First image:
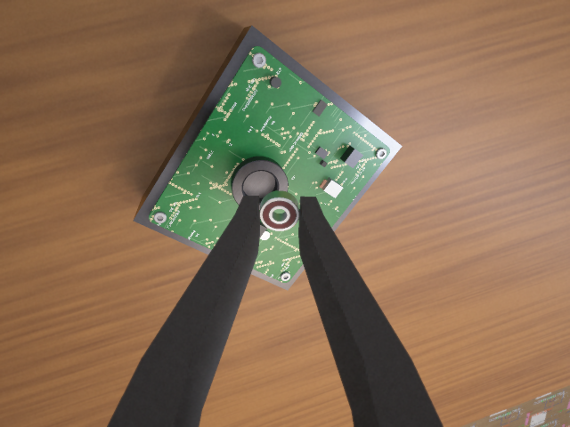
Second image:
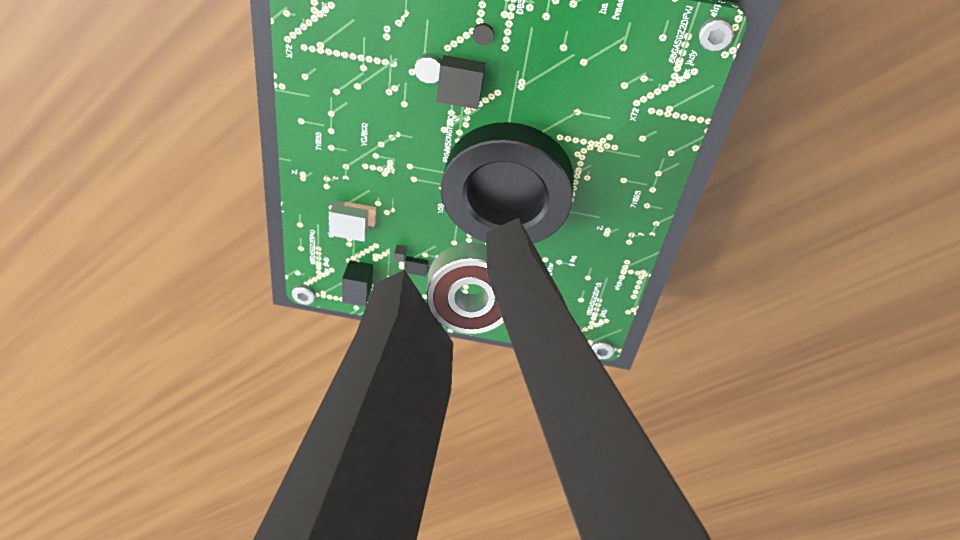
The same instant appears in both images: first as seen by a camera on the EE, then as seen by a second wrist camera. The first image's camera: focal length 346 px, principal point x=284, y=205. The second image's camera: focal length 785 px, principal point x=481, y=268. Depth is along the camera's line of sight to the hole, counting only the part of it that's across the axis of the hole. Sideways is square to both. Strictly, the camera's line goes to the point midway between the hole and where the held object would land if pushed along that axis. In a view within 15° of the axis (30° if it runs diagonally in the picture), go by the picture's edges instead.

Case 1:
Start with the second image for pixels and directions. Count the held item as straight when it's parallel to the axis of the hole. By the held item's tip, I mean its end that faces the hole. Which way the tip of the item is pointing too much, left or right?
It points too much to the left.

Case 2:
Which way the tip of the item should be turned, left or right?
It should be turned to the right.

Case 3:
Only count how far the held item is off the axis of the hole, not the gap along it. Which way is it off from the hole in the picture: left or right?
Left

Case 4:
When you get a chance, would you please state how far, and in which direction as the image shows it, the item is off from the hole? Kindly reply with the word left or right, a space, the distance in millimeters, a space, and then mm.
left 4 mm

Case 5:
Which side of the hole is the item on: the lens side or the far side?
the far side

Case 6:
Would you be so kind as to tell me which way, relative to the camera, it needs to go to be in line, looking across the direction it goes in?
Toward the camera

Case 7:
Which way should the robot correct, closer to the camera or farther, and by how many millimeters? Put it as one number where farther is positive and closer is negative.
-3 mm

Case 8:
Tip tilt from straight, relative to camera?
12.0° away from the camera.
